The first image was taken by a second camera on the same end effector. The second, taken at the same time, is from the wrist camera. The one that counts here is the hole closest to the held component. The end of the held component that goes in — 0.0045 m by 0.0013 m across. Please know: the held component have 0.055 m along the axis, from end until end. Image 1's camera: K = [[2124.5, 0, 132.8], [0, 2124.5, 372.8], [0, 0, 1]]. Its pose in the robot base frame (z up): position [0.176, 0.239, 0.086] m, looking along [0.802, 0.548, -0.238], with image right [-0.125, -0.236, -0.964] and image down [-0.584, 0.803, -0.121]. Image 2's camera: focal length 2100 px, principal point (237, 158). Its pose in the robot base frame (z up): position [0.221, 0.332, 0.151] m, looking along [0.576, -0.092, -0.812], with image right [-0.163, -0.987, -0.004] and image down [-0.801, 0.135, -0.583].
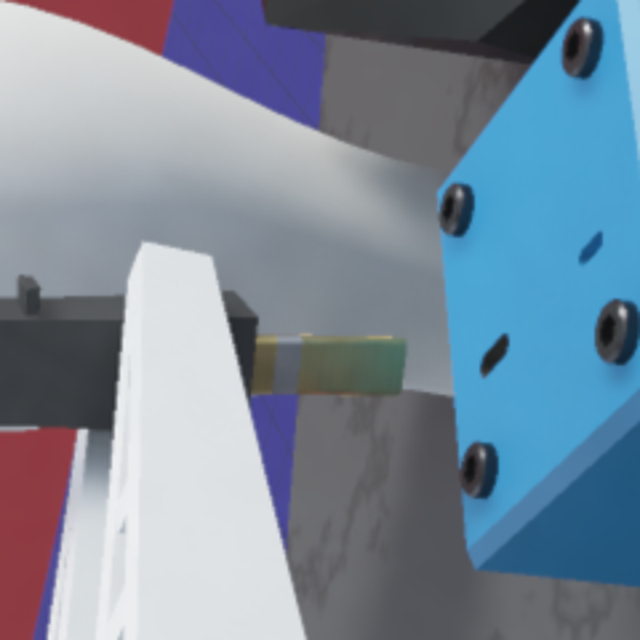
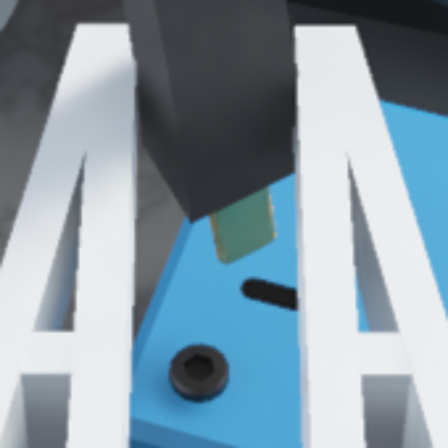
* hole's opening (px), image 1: (494, 355)
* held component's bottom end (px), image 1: (401, 366)
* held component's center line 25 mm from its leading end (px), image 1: (68, 362)
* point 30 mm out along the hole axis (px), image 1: (101, 303)
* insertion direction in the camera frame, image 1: [0.96, 0.12, 0.24]
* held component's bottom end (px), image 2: (246, 247)
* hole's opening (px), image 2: (274, 294)
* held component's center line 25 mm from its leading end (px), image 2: (210, 39)
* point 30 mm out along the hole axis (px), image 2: (280, 29)
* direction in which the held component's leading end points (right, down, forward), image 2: [0.09, 0.52, 0.85]
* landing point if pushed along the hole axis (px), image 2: (246, 298)
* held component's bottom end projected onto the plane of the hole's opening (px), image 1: (485, 377)
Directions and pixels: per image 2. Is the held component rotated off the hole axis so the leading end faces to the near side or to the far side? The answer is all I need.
far side
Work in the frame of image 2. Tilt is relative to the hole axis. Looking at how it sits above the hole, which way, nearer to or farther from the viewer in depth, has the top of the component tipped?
Toward the viewer
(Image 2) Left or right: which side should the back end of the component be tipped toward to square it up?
Right
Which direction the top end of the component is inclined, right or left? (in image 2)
It is inclined to the left.
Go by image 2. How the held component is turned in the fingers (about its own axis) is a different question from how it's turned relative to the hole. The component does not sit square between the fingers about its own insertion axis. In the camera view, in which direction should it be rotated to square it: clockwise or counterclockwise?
Clockwise
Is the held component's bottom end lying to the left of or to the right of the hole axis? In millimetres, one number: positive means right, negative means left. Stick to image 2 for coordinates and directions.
-2.0
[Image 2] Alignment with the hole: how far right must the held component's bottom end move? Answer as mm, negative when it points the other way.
+2.0
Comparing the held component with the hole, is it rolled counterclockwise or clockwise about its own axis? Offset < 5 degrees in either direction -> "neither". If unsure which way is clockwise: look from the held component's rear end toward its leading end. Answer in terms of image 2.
counterclockwise
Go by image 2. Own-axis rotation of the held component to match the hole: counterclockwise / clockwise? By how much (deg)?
clockwise, 45 degrees
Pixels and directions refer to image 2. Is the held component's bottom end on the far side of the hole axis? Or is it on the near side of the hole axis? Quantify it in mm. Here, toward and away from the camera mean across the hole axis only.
near side, 0.4 mm
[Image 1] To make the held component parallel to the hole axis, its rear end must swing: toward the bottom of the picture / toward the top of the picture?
up
